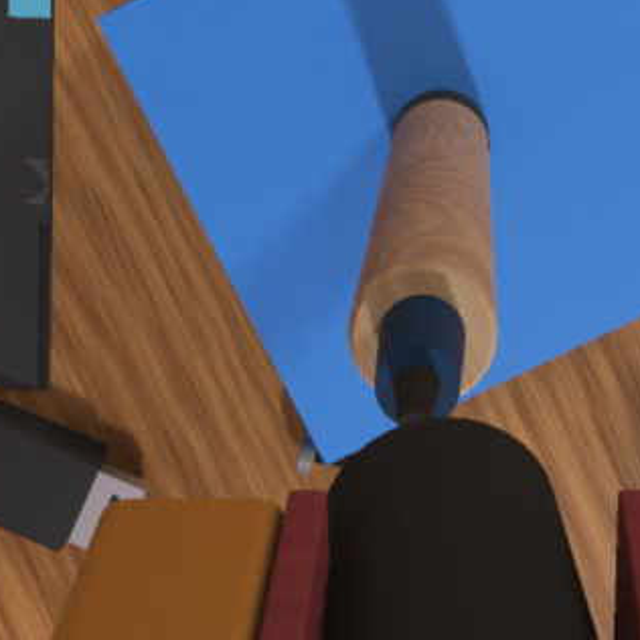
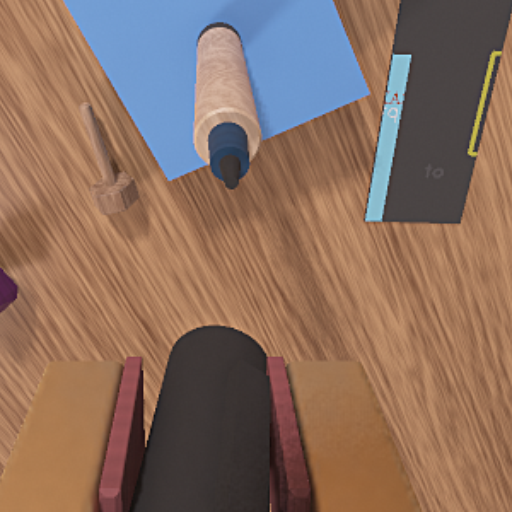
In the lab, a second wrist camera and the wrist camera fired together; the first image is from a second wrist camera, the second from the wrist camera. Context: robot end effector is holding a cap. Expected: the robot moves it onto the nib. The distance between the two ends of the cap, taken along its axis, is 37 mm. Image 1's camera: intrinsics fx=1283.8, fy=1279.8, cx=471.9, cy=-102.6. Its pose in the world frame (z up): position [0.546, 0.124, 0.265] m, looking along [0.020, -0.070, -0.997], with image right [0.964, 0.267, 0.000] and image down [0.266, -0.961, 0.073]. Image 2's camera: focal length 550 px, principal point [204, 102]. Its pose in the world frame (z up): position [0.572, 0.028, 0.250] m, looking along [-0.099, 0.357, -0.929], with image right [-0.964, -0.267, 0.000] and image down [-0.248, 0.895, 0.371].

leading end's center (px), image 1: [438, 523]
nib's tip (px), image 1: [413, 426]
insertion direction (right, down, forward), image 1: [0.00, -0.07, 1.00]
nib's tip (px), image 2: [231, 183]
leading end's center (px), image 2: [219, 367]
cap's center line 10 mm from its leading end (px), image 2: [210, 432]
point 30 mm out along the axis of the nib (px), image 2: [242, 305]
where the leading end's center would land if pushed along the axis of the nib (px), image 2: [215, 229]
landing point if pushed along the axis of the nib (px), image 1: [448, 309]
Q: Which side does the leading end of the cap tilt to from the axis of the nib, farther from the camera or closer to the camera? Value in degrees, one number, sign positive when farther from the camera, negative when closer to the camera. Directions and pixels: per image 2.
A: 6
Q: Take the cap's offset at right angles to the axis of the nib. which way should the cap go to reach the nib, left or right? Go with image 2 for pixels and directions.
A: right
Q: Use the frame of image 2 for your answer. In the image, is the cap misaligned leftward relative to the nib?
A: Yes
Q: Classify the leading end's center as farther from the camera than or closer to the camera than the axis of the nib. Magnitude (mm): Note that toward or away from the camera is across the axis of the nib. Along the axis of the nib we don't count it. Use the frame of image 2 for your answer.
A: 9.5 mm farther
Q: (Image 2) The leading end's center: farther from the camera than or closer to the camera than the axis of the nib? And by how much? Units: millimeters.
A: 9.5 mm farther
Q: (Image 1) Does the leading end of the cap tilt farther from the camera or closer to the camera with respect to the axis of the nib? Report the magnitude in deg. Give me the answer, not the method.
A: 5° closer
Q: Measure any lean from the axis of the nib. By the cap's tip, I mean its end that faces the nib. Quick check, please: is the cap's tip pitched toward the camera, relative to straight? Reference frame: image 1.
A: Yes
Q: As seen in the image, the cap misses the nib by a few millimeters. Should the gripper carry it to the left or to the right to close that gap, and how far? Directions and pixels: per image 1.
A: To the left, 2.1 mm
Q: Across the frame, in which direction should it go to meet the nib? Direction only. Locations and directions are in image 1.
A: left
